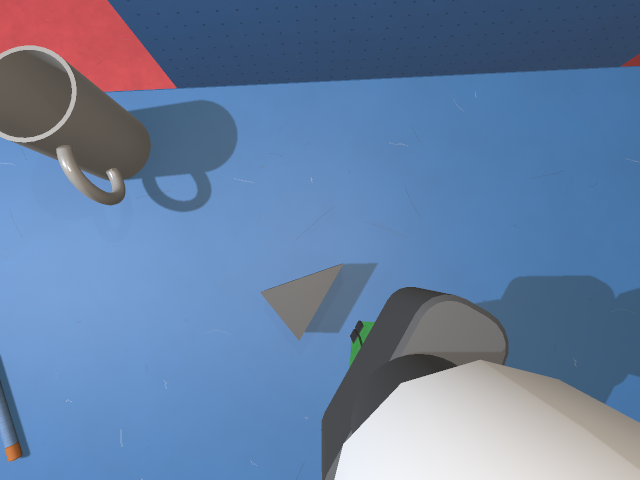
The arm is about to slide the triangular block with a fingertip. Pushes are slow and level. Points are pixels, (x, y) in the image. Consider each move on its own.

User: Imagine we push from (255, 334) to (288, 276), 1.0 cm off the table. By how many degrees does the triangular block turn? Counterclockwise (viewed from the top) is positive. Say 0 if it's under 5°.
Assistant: -50

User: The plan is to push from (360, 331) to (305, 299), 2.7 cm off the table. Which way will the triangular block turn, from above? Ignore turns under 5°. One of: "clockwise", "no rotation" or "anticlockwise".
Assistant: no rotation

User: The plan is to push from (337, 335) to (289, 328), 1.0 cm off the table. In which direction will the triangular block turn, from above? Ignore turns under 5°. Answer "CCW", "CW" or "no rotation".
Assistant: CW
